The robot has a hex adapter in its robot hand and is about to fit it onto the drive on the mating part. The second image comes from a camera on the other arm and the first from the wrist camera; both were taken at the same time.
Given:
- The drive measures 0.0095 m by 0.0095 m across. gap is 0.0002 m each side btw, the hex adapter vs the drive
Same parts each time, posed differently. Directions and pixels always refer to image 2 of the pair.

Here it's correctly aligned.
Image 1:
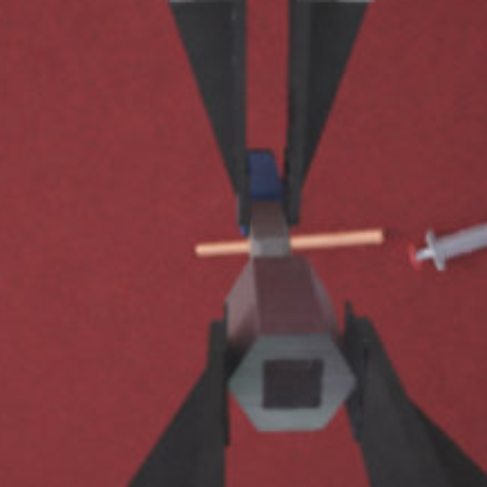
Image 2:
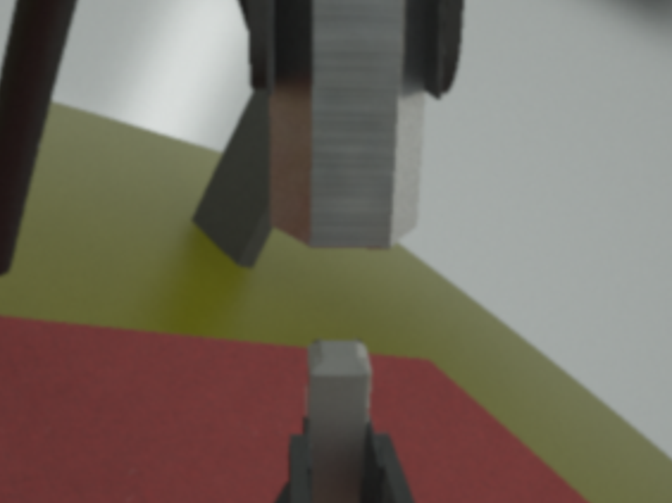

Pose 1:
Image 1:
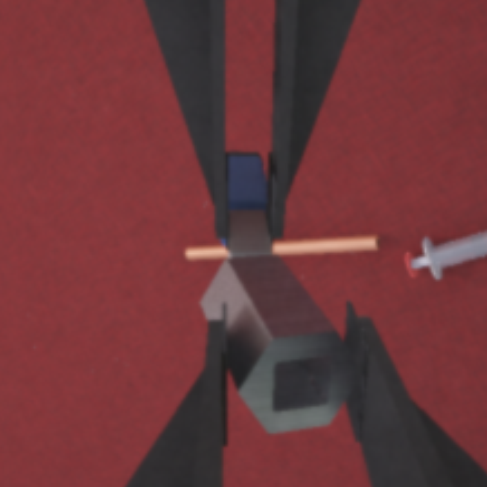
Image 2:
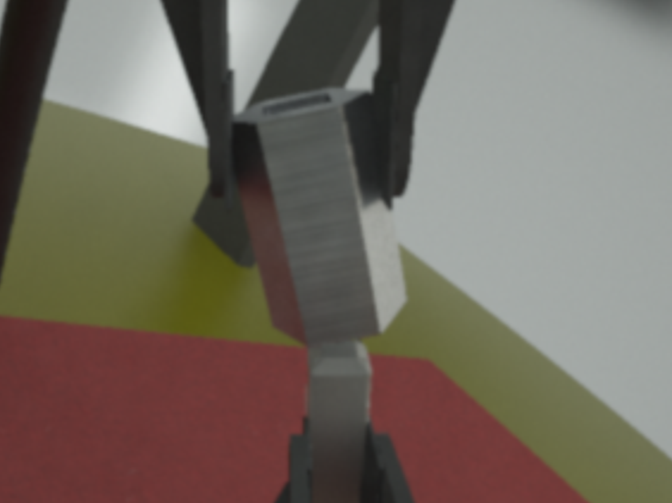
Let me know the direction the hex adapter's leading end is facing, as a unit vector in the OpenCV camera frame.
[0.21, 0.88, 0.42]

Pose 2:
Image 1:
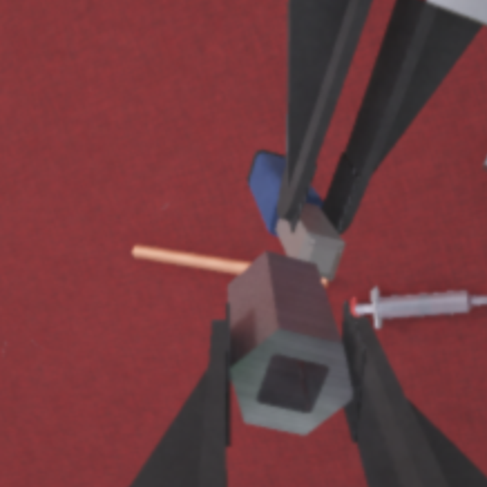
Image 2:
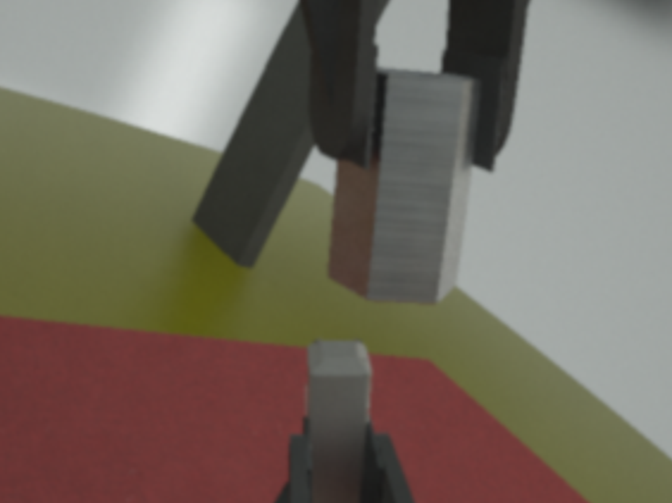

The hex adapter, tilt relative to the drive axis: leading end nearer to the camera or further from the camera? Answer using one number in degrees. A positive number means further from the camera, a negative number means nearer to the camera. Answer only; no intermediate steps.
-3

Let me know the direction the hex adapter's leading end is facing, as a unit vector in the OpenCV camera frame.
[-0.05, 0.92, 0.39]

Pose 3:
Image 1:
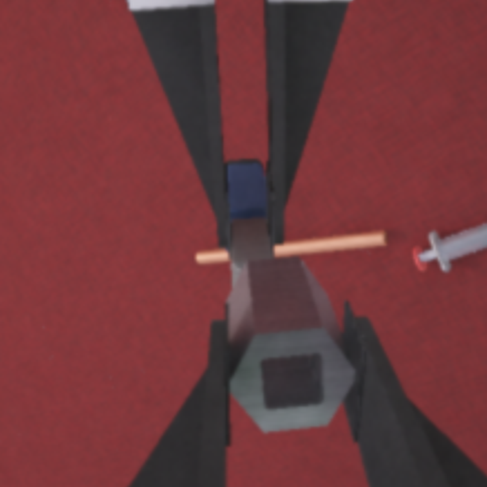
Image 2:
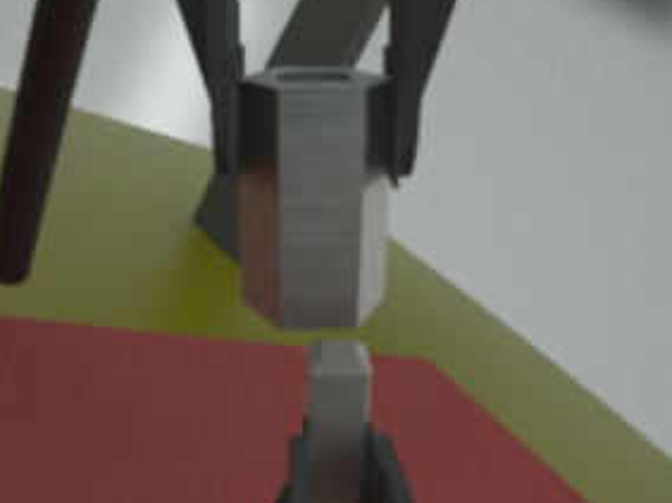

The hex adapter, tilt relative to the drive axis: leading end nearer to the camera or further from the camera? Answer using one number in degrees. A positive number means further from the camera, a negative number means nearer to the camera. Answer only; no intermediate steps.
2

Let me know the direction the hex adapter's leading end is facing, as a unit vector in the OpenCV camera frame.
[0.01, 0.88, 0.47]

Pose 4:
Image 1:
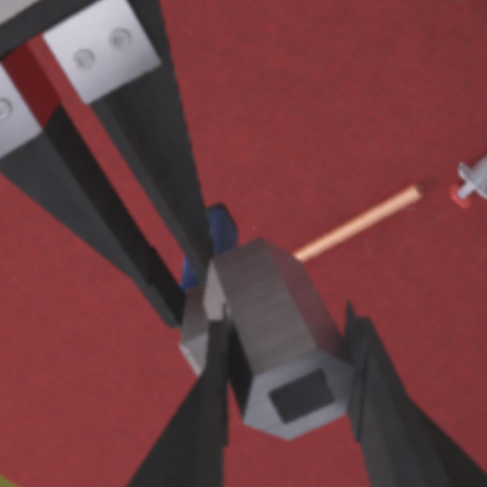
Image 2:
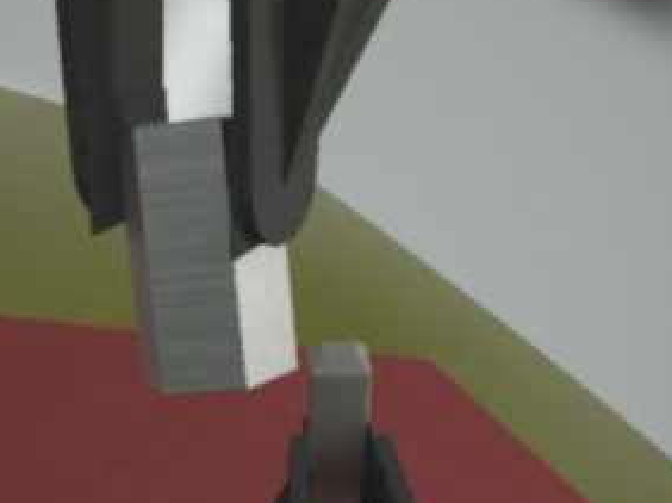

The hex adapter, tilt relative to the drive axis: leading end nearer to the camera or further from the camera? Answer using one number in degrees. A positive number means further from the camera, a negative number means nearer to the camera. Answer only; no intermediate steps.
-17

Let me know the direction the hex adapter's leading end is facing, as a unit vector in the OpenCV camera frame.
[0.10, 0.98, 0.16]

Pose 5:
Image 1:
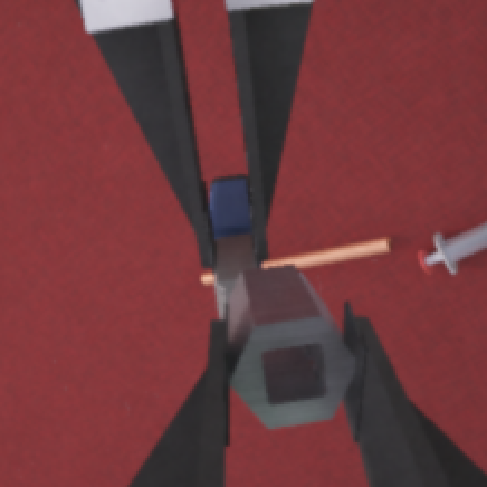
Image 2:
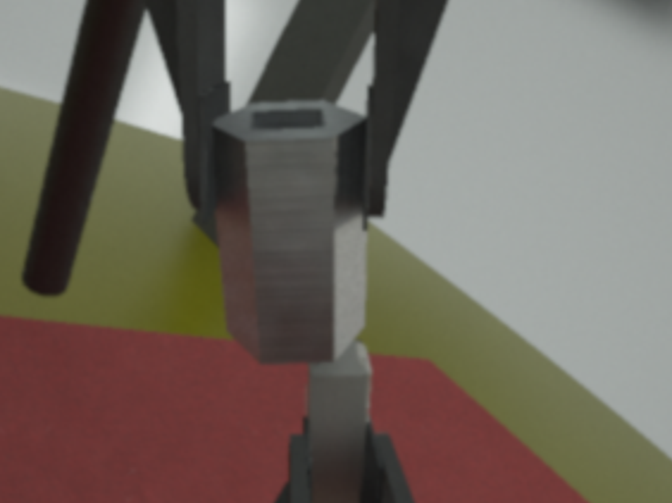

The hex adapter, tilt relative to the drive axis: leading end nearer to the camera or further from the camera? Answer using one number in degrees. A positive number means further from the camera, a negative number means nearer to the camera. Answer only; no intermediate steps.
6

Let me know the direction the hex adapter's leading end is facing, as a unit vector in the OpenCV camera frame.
[0.04, 0.85, 0.53]
